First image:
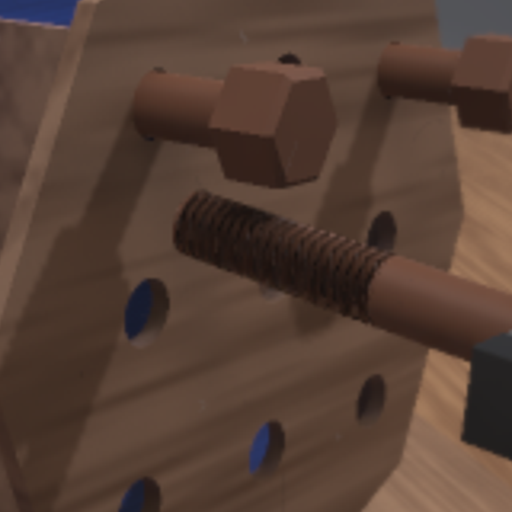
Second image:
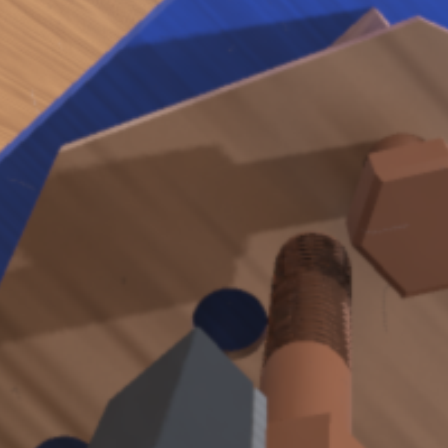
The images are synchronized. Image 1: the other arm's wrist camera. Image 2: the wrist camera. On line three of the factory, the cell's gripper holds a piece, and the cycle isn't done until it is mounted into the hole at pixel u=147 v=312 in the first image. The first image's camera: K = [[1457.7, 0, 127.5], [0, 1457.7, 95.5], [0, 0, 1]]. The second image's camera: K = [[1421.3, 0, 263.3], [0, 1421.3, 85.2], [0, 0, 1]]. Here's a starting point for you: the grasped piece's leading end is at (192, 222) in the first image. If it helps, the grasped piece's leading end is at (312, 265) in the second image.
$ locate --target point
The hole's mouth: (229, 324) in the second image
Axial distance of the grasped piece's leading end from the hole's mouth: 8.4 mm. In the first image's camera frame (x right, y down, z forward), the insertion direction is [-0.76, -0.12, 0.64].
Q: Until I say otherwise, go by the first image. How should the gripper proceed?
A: Tilt the piece's rear end 6° toward the top of the picture, pivoting on its tip. Move the piece 14.3 mm toward the bottom of the picture and 5.8 mm away from the viewer. Then slide it straight in.
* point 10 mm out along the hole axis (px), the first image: (200, 327)
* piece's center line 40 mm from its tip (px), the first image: (439, 310)
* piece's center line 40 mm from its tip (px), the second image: (303, 417)
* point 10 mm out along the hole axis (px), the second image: (229, 352)
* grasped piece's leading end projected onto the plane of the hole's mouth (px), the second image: (309, 245)
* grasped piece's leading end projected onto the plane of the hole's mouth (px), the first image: (147, 212)
